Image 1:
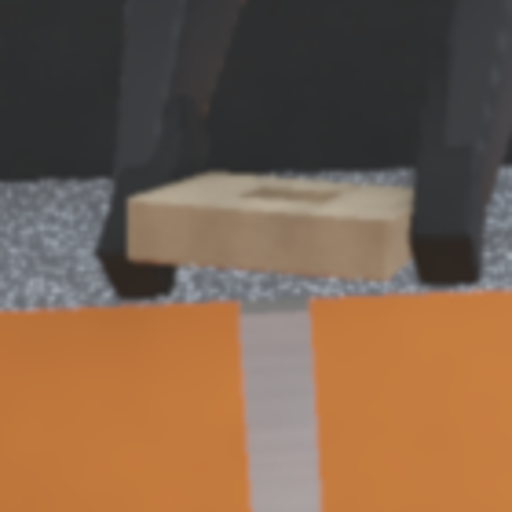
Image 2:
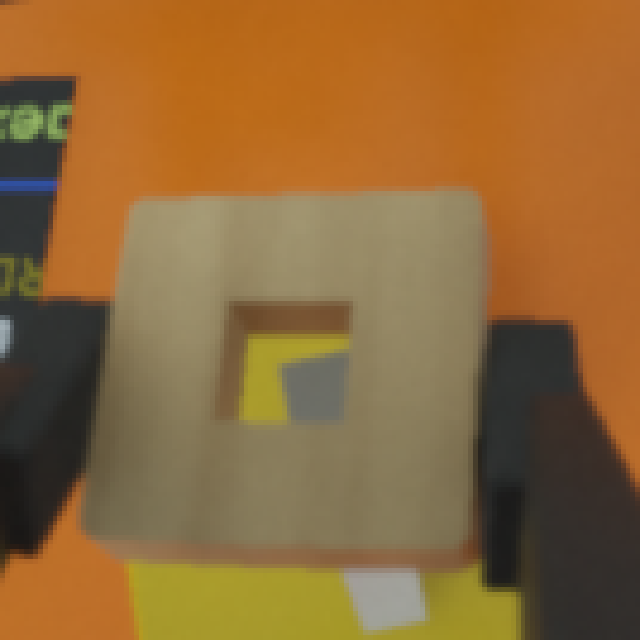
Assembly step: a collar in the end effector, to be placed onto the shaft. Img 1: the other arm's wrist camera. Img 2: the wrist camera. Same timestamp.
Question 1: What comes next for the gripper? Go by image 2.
Tilt the collar's top 5° right, pivoting on its bottom. Roll it 16° counterclockwise, as seen from its top. Move the collar 2.1 mm right and 1.6 mm away from the camera. Then push it straight on.
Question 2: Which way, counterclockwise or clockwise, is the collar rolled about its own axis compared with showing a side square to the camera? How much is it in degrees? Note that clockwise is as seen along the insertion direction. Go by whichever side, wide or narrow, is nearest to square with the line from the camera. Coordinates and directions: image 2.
33° clockwise
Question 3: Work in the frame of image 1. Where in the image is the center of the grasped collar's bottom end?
(289, 250)
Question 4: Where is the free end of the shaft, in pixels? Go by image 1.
(274, 306)
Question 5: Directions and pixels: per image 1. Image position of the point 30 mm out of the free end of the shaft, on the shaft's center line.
(256, 22)
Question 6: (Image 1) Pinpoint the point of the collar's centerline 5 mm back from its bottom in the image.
(290, 204)
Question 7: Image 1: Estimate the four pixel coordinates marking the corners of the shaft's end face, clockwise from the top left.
(240, 301), (308, 297), (309, 311), (238, 315)
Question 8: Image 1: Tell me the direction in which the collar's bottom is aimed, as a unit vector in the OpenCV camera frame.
[-0.05, 0.98, 0.19]
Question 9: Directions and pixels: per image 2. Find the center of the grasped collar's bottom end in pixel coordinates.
(302, 393)
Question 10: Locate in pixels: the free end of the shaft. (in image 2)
(332, 396)
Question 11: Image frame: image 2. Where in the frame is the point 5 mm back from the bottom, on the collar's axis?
(287, 366)
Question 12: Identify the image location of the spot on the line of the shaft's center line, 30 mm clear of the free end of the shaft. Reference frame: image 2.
(276, 195)
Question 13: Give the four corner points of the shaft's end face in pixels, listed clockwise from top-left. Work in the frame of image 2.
(277, 364), (369, 344), (388, 428), (294, 449)
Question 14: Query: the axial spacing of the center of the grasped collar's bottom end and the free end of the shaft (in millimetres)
5.6
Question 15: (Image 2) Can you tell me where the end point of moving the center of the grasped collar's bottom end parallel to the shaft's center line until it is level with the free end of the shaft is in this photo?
(312, 421)
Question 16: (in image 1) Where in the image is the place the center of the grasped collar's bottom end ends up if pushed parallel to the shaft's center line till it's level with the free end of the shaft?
(292, 301)
